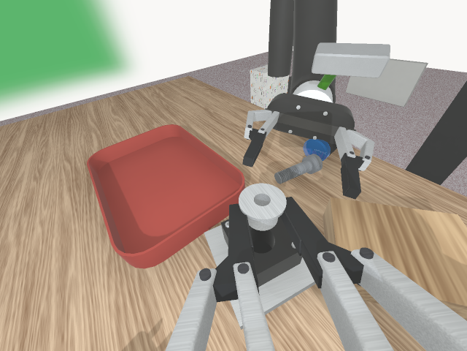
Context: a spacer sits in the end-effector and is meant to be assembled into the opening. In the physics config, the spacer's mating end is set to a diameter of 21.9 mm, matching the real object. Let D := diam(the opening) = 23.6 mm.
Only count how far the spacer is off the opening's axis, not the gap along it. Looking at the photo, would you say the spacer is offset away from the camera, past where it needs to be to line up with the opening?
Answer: No

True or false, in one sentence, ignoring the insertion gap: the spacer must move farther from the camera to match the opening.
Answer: True, it must move farther from the camera.
